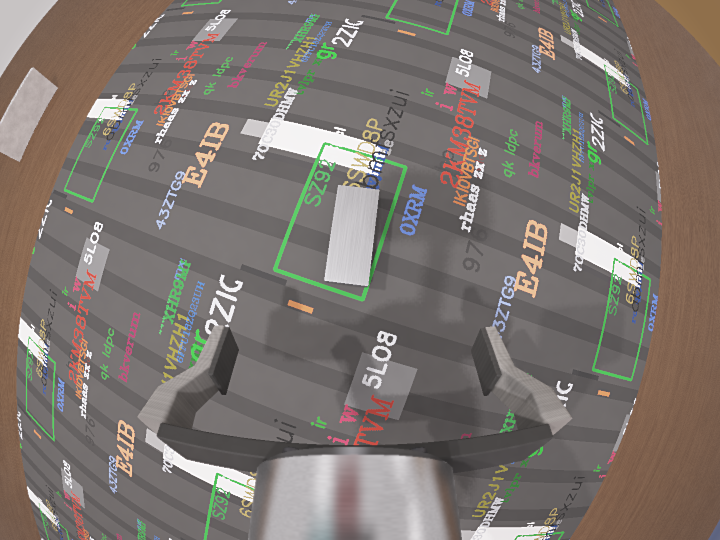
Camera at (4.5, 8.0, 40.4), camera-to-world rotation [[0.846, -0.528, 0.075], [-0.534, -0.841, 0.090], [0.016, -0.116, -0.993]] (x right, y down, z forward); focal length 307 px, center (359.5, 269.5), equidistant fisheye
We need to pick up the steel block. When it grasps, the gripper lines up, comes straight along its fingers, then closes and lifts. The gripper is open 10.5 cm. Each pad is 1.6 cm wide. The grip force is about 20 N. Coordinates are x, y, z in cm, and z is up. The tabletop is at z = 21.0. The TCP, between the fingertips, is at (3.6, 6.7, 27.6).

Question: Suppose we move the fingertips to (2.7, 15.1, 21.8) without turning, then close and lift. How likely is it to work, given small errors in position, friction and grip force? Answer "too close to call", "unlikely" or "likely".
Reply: unlikely

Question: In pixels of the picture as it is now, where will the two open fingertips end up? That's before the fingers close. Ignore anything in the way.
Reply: (200, 227) and (354, 225)
